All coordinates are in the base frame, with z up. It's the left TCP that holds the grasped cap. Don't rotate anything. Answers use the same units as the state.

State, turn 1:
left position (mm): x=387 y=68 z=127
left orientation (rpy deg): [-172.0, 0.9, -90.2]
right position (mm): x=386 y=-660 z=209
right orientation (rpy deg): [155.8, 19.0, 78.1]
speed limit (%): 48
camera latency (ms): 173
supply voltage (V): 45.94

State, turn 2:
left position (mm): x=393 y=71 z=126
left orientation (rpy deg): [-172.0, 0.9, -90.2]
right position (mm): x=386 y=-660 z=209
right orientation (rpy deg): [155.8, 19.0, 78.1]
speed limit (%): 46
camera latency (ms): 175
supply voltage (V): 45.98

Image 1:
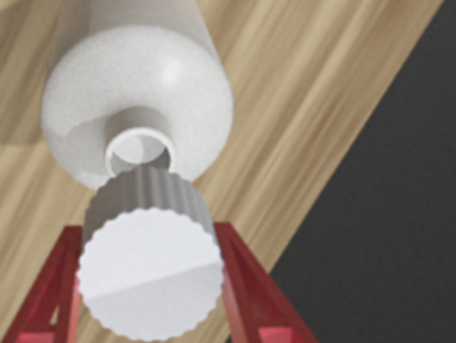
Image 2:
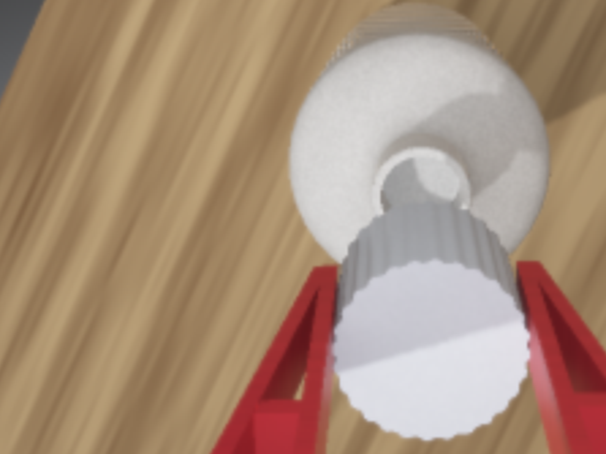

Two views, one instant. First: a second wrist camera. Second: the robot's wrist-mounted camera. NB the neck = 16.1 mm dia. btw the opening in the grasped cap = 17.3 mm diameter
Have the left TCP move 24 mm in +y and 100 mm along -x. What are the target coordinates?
x=293 y=95 z=126
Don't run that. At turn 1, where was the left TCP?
x=387 y=68 z=127
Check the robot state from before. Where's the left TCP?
x=393 y=71 z=126
